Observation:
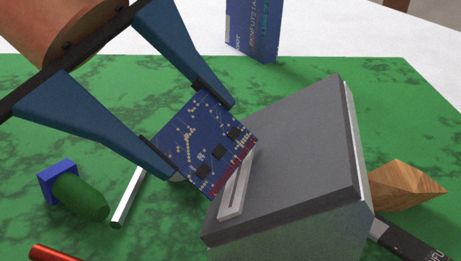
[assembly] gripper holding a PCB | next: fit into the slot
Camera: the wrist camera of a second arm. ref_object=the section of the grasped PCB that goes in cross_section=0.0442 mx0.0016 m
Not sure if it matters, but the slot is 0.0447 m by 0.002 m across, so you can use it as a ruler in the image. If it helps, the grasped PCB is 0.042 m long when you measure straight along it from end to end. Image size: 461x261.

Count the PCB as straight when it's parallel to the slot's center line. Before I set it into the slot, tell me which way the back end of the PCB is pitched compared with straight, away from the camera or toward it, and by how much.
Away from the camera by 17°
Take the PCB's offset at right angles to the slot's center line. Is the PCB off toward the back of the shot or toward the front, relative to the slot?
Toward the back
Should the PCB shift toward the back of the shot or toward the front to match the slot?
Toward the front
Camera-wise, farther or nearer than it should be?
Farther
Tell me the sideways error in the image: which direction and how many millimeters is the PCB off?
Right, 1.9 mm
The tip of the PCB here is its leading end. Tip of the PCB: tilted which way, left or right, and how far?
8° to the right
